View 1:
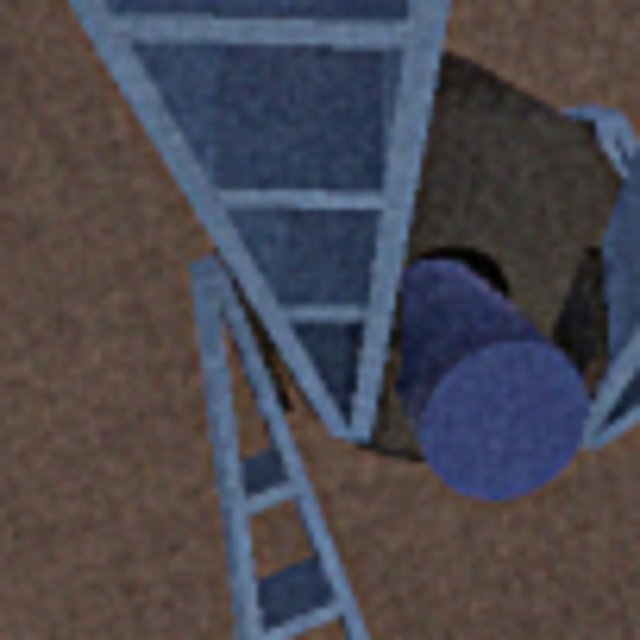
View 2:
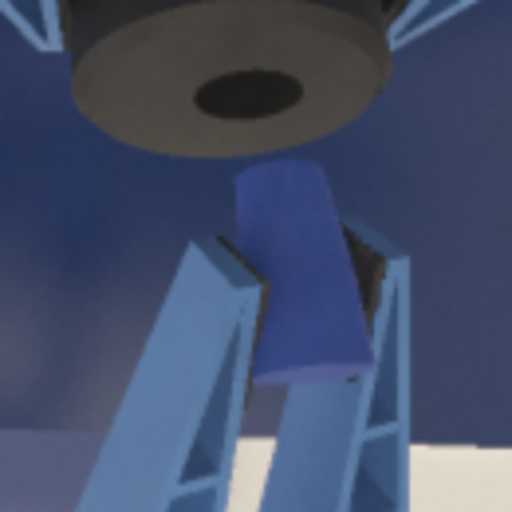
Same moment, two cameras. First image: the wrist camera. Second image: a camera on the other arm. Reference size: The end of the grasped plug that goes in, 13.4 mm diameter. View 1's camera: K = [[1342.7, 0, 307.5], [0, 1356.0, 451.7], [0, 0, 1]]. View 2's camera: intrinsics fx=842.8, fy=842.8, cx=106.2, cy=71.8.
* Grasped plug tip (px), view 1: (430, 314)
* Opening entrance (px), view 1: (448, 310)
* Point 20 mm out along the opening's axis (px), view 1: (517, 387)
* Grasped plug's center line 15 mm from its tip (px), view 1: (473, 376)
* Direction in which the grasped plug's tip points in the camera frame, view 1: [-0.18, -0.45, 0.87]
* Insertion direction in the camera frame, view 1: [-0.23, -0.45, 0.86]
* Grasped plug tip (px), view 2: (278, 176)
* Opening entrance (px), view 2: (248, 96)
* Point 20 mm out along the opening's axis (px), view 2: (264, 248)
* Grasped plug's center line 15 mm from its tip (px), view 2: (299, 293)
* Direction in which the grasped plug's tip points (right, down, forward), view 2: [-0.07, -0.88, 0.47]
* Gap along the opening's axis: 9 mm
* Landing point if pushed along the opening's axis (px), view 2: (271, 112)
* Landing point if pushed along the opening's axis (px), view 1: (402, 282)

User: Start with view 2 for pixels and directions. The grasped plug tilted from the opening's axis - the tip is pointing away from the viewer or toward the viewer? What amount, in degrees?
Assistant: 1.5° toward

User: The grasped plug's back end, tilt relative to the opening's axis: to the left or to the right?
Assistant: Right

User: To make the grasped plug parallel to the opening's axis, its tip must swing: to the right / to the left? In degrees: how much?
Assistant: 2.9° right

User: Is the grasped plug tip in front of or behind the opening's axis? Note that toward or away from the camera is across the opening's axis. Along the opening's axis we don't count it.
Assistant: Behind

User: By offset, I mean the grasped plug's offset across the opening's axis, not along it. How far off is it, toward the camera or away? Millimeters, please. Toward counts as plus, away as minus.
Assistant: -6 mm

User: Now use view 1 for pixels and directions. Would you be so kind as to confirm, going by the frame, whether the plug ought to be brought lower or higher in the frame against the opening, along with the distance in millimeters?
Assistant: Lower, 3 mm

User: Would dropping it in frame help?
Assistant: Yes
